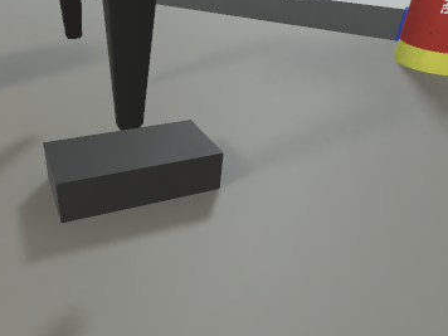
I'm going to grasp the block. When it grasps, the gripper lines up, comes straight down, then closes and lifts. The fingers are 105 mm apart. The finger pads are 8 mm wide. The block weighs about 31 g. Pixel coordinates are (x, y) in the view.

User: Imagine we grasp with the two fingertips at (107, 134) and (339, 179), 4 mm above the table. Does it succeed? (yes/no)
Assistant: no
